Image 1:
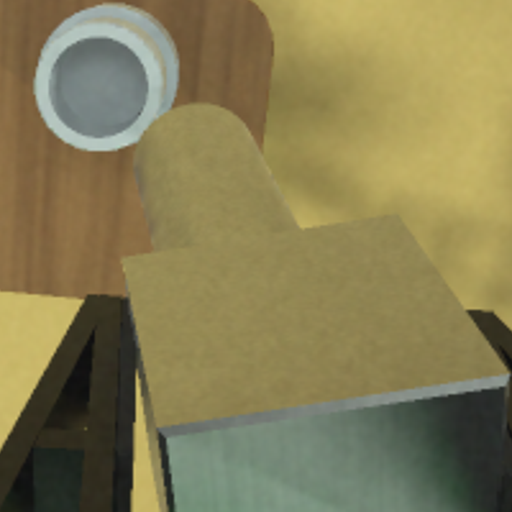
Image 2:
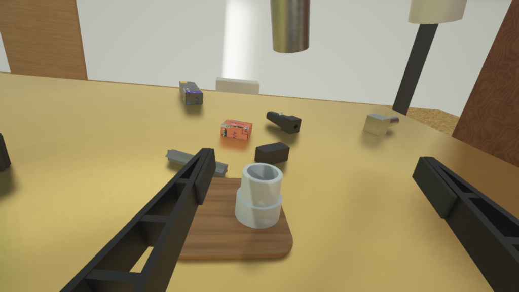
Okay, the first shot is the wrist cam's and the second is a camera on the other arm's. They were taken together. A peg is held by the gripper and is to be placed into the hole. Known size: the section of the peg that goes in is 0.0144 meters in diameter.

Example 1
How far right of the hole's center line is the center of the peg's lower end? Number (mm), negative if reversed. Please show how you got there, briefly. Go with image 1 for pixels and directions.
Leading end at (194, 161), hole at (98, 87)
Gap along the axis ≈ 67.3 mm
Pushed straight in, it lands at (201, 92)
Its miss has a component of 103.8 px right
Scale that way ≈ 5.63 px/mm
Offset = 103.8 / 5.63 = 18.4 mm
Answer: 18.4

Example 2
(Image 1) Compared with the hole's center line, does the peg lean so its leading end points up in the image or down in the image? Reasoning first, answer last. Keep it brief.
Leading end at (194, 161)
50 mm back along its center line: (297, 430)
If it were straight, that would be at (180, 284)
The difference has a component of 151.0 px down in the image
At about 12.51 px/mm, that's 151.0 / 12.51 = 12.1 mm
Its back end leans asin(12.1 / 50) = 14° that way, so its leading end points up in the image
Answer: up

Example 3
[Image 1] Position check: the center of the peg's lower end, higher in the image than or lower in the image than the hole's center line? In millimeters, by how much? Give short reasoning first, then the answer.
Leading end at (194, 161), hole at (98, 87)
Gap along the axis ≈ 67.3 mm
Pushed straight in, it lands at (201, 92)
Its miss has a component of 3.2 px down in the image
Scale that way ≈ 5.67 px/mm
Offset = 3.2 / 5.67 = 0.6 mm
Answer: 0.6 mm lower
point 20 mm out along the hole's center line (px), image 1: (85, 102)
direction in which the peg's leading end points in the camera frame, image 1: [-0.04, -0.51, 0.86]
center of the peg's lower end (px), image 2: (290, 47)
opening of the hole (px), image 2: (262, 171)
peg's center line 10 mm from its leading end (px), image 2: (290, 19)
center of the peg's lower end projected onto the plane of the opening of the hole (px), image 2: (268, 190)

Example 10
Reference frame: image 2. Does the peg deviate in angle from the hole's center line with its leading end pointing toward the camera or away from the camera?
away

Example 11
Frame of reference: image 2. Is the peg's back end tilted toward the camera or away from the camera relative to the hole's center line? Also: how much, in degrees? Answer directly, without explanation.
14 degrees toward

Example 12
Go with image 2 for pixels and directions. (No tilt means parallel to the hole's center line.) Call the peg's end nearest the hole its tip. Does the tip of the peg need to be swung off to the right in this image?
No.
